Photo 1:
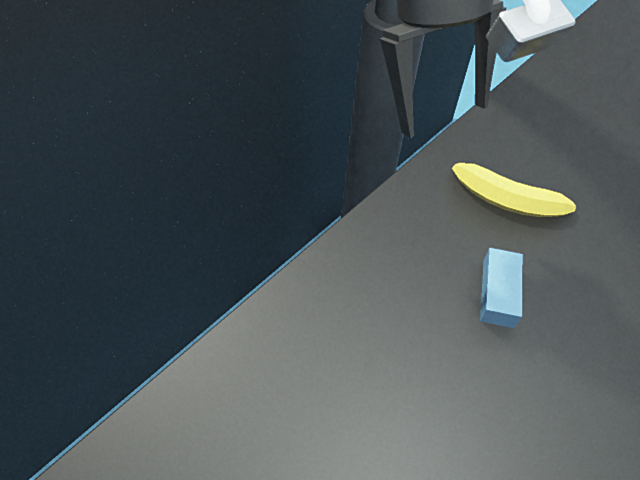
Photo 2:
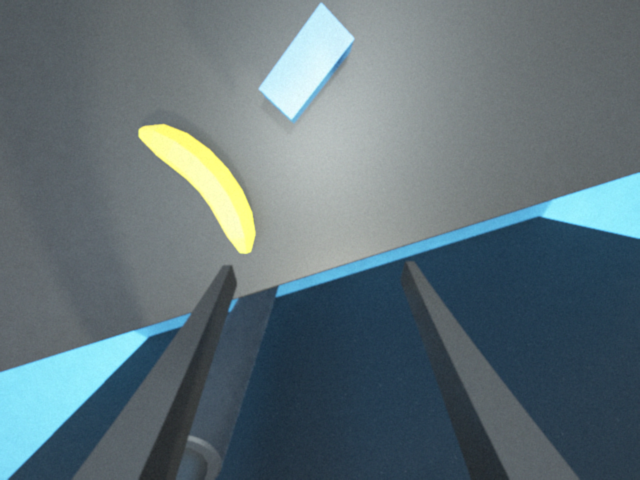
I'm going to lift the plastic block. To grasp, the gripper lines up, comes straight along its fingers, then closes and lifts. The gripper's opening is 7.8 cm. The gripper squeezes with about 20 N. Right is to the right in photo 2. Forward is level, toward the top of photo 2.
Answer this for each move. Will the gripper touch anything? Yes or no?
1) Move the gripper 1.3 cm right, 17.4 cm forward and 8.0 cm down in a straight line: No
